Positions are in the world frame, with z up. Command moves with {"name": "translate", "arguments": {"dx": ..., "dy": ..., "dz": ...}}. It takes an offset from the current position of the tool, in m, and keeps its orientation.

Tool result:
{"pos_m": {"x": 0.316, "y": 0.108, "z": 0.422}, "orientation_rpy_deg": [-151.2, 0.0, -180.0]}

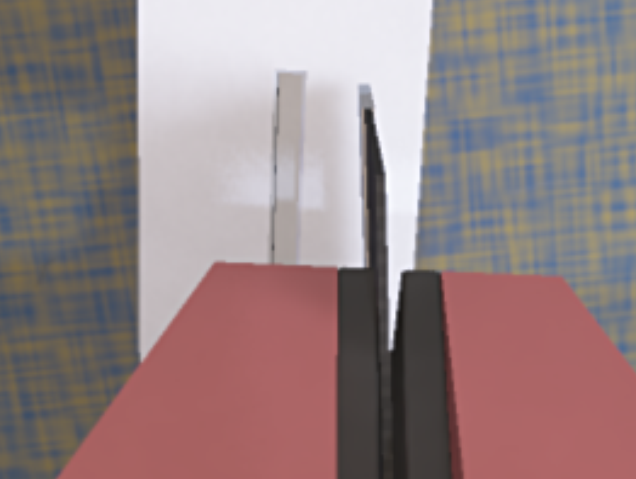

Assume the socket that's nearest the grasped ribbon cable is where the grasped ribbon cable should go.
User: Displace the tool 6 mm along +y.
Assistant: {"name": "translate", "arguments": {"dx": 0.000, "dy": 0.006, "dz": 0.000}}
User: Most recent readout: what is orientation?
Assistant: [-151.2, 0.0, -180.0]
